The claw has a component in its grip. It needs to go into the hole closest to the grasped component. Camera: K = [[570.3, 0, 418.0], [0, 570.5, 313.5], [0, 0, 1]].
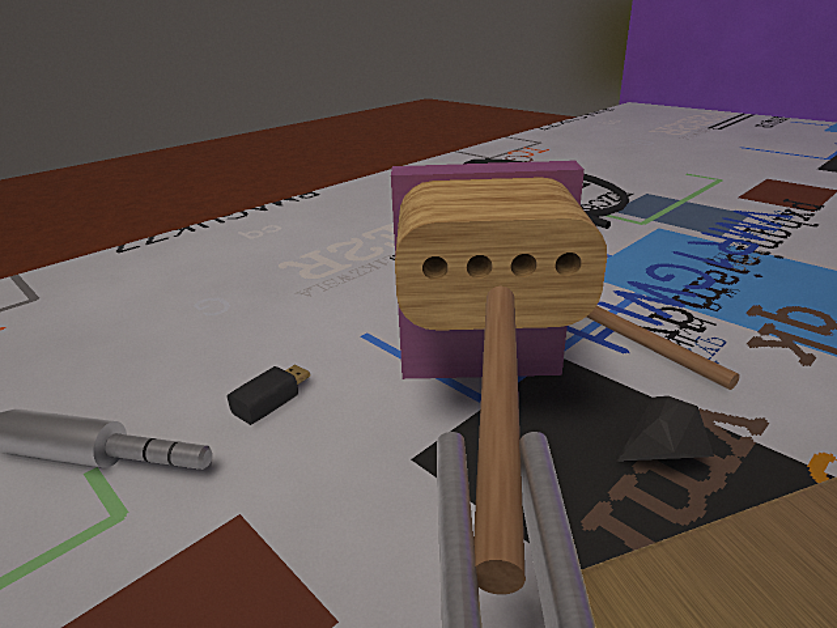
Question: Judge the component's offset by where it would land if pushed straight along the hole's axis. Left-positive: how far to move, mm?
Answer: 2.9 mm
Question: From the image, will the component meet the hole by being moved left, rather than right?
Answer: Yes
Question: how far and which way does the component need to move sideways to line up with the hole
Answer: 2.9 mm left
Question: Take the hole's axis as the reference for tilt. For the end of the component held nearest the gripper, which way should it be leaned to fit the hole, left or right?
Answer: right
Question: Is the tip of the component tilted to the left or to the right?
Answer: The tip is tilted to the right.
